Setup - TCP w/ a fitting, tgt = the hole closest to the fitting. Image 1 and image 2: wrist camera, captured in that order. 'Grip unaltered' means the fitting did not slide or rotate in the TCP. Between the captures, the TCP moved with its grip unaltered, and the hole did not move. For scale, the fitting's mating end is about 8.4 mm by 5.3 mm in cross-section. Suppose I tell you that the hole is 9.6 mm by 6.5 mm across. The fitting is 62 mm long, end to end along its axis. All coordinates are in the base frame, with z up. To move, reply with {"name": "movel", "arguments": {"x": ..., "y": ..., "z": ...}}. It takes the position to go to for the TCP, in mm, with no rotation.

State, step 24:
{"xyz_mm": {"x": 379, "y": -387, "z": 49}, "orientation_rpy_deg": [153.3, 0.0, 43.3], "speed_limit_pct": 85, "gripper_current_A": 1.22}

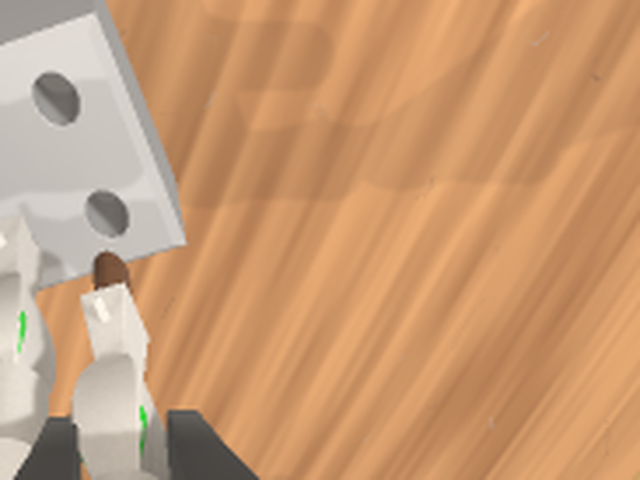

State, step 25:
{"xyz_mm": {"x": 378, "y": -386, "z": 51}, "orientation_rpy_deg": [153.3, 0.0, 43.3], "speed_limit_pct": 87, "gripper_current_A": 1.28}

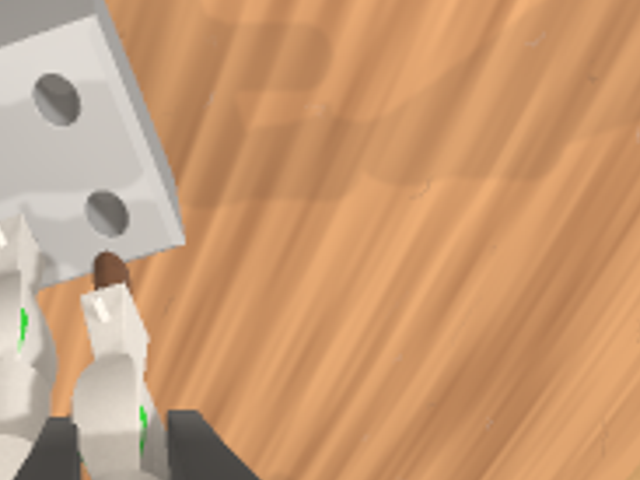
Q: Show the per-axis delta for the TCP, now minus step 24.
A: {"x": -1, "y": 1, "z": 2}

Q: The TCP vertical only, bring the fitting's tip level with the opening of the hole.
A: {"name": "movel", "arguments": {"x": 378, "y": -386, "z": 36}}
